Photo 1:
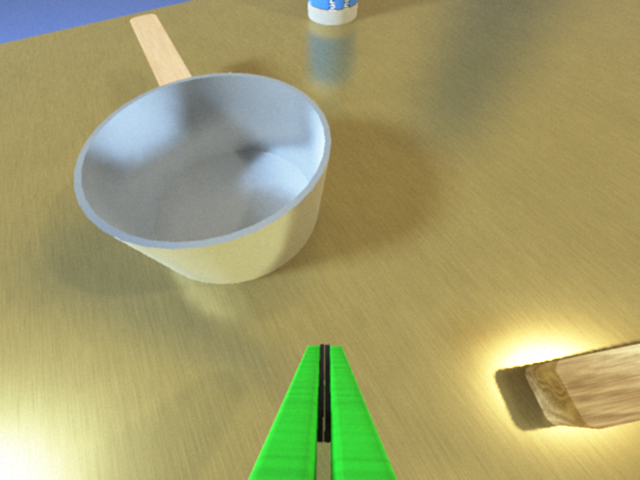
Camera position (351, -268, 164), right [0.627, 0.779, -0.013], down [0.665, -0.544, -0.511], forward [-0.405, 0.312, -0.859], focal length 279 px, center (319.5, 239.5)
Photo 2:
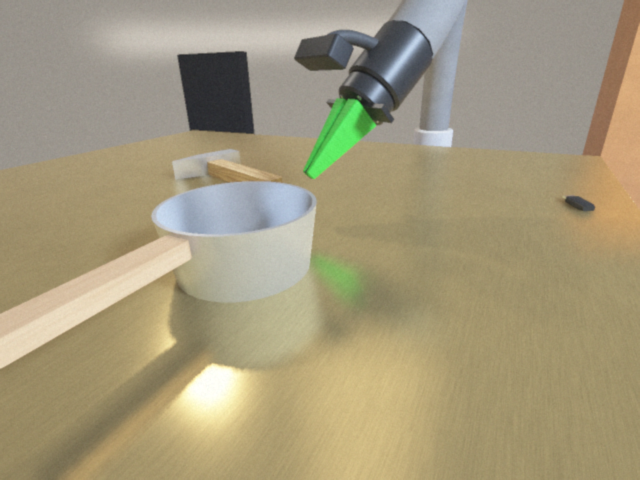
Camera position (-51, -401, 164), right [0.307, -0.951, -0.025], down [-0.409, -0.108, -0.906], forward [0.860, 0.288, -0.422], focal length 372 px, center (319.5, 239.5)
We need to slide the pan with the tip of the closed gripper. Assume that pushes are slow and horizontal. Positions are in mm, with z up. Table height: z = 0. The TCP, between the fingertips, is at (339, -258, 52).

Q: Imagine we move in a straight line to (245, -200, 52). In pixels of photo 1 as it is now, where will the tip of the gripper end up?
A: (298, 151)

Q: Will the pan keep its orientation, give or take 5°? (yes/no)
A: no
